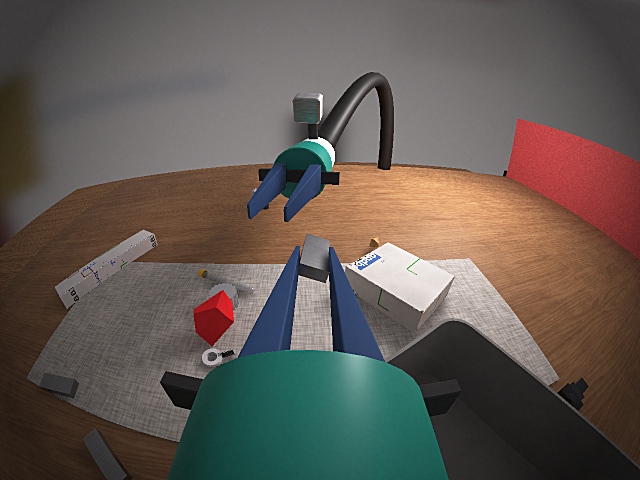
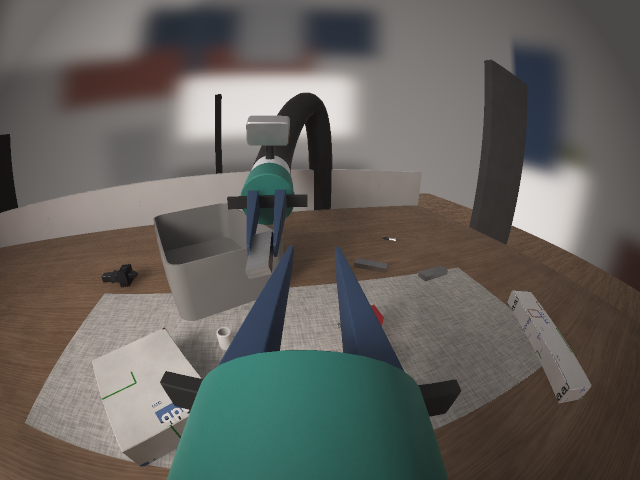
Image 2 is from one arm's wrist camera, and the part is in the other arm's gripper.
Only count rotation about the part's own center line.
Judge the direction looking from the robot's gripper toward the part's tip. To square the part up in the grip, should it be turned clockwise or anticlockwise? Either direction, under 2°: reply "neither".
anticlockwise
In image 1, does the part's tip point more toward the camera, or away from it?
away
